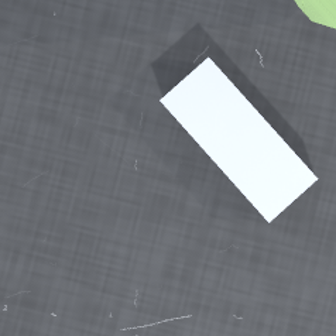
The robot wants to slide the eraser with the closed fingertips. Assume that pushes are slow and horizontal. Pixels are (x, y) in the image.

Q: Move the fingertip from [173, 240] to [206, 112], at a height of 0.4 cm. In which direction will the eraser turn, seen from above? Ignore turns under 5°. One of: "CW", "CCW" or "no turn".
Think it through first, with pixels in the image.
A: In the image, it goes mostly up.
The center of mass is at [239, 140].
The push's line passes left of the center of mass.
Pushing up, left of the center of mass, turns it clockwise.
Answer: CW
